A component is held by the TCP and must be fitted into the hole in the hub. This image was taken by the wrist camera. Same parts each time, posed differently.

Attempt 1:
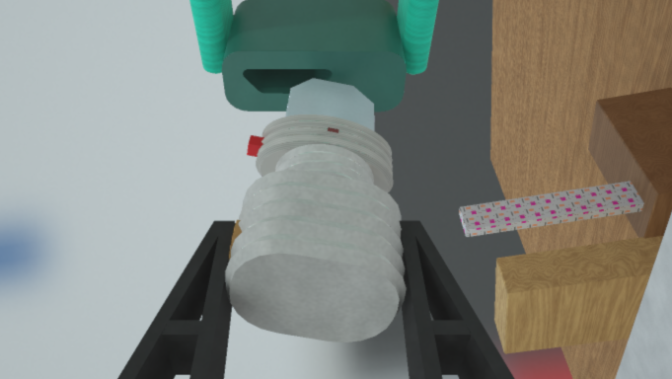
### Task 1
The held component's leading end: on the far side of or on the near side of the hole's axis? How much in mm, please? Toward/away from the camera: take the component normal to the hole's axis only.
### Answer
near side, 0.6 mm
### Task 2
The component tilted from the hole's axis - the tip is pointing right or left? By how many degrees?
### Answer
right, 3.4 deg
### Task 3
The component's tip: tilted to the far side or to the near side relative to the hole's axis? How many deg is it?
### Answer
far side, 3.1 deg
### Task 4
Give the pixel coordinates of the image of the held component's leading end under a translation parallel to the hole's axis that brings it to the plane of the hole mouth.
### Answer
(332, 80)

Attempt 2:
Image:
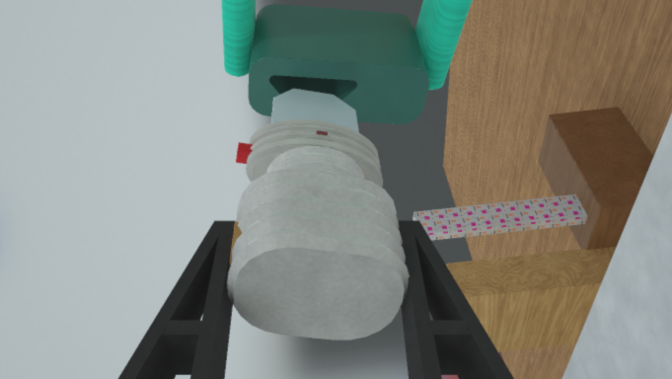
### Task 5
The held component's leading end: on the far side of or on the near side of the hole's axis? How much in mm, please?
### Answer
far side, 0.1 mm
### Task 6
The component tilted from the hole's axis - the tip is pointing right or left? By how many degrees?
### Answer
left, 0.4 deg
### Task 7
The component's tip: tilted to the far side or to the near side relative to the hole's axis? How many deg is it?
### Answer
far side, 6.6 deg
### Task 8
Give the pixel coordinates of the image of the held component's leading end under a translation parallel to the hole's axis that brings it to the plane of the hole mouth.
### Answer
(312, 90)

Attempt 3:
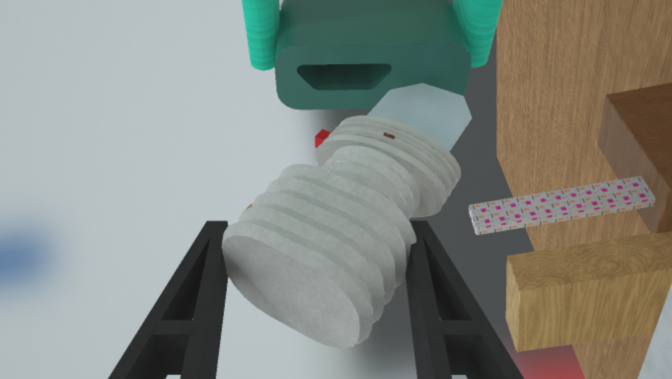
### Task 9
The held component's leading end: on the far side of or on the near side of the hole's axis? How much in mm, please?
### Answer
far side, 7.3 mm
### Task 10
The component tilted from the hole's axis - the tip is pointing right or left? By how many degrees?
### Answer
right, 30.6 deg
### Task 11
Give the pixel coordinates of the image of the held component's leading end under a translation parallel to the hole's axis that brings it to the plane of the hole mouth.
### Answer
(439, 86)
